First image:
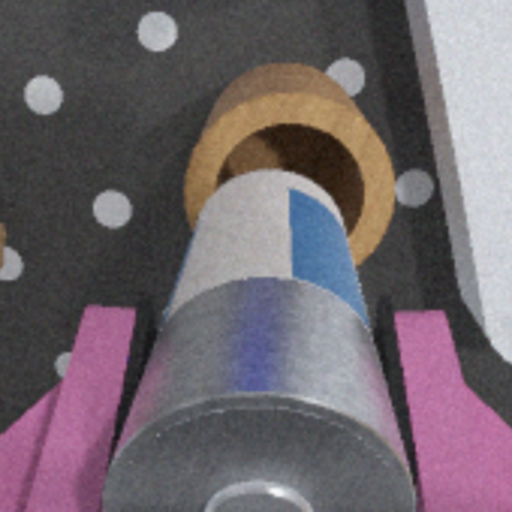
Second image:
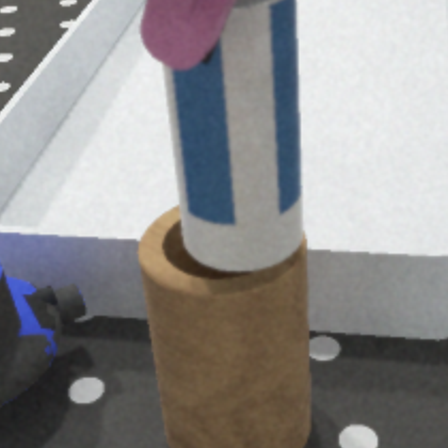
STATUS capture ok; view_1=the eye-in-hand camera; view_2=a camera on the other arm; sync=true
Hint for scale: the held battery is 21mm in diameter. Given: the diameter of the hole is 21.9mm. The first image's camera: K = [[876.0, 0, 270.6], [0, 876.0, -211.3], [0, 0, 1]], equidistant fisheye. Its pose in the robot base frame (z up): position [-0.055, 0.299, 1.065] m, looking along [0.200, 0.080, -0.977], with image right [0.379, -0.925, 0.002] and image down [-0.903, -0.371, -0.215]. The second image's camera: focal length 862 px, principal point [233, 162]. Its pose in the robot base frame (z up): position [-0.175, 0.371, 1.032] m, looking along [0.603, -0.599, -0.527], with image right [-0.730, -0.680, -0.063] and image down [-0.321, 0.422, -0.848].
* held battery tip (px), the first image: [270, 239]
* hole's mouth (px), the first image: [289, 195]
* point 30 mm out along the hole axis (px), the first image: [296, 257]
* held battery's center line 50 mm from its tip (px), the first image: [263, 396]
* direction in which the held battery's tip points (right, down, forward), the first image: [0.01, 0.22, 0.98]
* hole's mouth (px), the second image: [222, 240]
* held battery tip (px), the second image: [243, 234]
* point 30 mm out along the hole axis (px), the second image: [209, 94]
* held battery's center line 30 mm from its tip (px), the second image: [231, 81]
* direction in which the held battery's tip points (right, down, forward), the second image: [0.07, 0.84, 0.54]
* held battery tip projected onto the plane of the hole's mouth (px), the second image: [244, 255]
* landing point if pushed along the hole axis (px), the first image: [270, 230]

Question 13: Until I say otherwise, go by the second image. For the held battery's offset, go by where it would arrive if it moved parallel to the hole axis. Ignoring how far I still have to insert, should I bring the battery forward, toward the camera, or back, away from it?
I should bring it back.

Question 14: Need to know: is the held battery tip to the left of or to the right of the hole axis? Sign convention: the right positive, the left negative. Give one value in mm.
4
